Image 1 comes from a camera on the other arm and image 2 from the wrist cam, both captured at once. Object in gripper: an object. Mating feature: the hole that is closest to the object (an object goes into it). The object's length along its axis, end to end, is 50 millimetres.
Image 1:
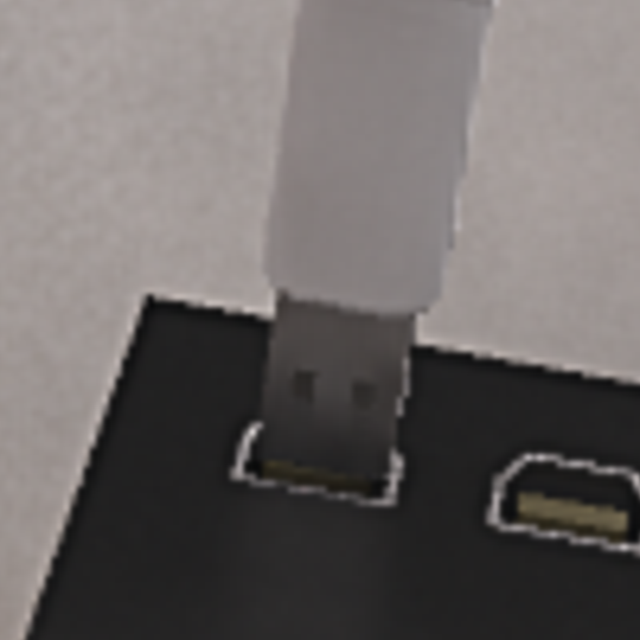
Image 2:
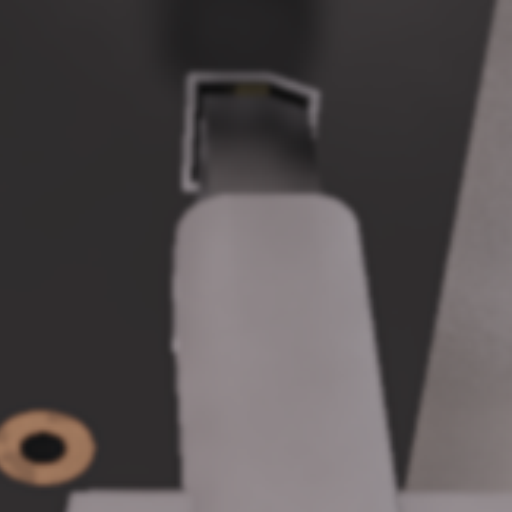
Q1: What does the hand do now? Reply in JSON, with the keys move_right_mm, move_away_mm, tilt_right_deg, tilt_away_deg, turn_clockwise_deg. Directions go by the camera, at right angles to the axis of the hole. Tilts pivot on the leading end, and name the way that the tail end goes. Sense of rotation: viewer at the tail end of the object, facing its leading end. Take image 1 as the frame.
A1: {"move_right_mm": -0.3, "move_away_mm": -0.2, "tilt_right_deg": 0, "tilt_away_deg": 0, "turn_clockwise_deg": 0}
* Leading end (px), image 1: (328, 441)
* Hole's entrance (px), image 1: (321, 455)
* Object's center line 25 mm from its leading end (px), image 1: (387, 63)
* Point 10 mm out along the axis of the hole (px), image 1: (344, 309)
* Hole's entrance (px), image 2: (250, 132)
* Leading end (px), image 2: (252, 143)
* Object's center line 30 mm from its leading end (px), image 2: (282, 451)
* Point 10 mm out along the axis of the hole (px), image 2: (258, 224)
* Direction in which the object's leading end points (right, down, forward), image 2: [0.00, -0.77, 0.63]
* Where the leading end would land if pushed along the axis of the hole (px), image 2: (252, 135)
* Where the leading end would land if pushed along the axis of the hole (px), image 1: (326, 454)
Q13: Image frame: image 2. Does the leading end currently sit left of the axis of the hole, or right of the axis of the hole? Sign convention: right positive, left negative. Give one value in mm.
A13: 0.1
